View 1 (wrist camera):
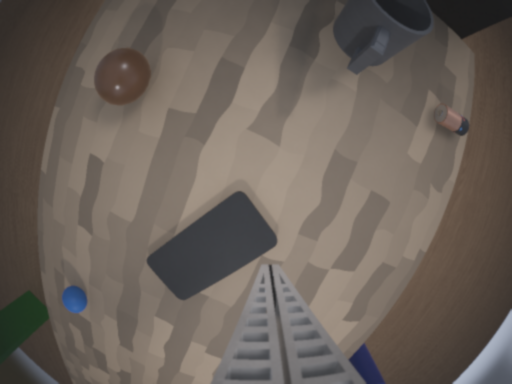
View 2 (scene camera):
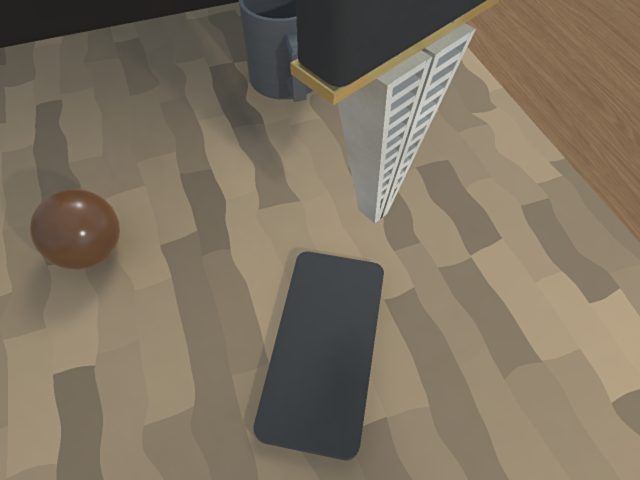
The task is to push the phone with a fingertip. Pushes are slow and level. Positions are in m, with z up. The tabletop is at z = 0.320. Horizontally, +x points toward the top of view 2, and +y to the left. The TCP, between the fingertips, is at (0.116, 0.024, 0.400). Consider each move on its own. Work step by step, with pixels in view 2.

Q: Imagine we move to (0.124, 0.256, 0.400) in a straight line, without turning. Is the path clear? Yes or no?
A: Path of the gripper's tip: (372, 211) to (4, 199)
Height above the table: 0.080 m to 0.080 m
Nothing is in the way.
Answer: Yes

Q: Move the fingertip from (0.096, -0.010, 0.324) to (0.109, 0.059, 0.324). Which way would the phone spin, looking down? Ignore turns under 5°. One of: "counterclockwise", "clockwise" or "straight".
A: Center of mass: (324, 344)
Path: (410, 296) to (316, 280)
Looking along the push, its line passes 0.048 m right of the center of mass.
Pushing on the right turns it counterclockwise.
Answer: counterclockwise

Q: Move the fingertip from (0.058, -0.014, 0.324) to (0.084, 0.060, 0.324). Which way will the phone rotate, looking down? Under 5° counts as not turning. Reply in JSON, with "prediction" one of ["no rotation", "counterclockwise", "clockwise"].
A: Center of mass: (324, 344)
Path: (422, 345) to (314, 311)
Looking along the push, its line passes 0.021 m right of the center of mass.
Pushing on the right turns it counterclockwise.
Answer: {"prediction": "counterclockwise"}

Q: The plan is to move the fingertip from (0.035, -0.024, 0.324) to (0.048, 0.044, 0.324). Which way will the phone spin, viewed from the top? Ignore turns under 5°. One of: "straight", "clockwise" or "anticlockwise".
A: Center of mass: (324, 344)
Path: (441, 379) to (339, 360)
Looking along the push, its line passes 0.009 m left of the center of mass.
Pushing on the left turns it clockwise.
Answer: clockwise

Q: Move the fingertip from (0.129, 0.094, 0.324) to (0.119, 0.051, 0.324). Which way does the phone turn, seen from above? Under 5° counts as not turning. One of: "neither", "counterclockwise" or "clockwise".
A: Center of mass: (324, 344)
Path: (271, 257) to (327, 269)
Looking along the push, its line passes 0.059 m left of the center of mass.
Pushing on the left turns it clockwise.
Answer: clockwise

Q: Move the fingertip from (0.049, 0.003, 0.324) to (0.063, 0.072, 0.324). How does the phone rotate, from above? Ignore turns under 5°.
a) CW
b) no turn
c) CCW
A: Center of mass: (324, 344)
Path: (398, 358) to (297, 339)
The line of the push goes through the center of mass.
That leaves almost no lever to turn it.
Answer: b
